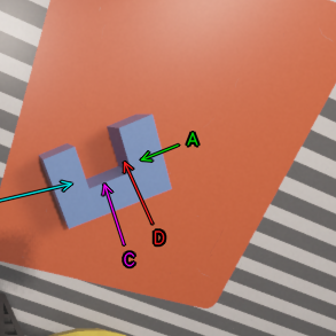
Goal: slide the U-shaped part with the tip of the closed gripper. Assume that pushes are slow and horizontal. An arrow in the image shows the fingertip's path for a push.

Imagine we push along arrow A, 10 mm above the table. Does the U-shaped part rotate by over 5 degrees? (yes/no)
no
